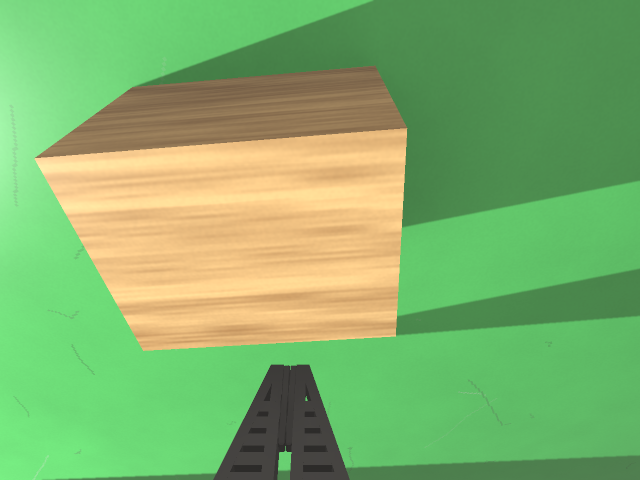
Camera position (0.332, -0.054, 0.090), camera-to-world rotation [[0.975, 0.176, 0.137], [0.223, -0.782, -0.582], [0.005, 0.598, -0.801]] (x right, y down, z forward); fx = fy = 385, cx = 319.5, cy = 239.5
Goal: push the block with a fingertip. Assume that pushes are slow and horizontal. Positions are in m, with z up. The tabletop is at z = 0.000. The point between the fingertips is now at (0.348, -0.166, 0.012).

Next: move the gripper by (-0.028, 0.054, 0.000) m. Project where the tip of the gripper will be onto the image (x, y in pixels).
(217, 226)

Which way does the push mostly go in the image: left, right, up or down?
up

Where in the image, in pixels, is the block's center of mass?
(259, 207)

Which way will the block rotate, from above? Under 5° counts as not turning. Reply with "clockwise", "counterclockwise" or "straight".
clockwise
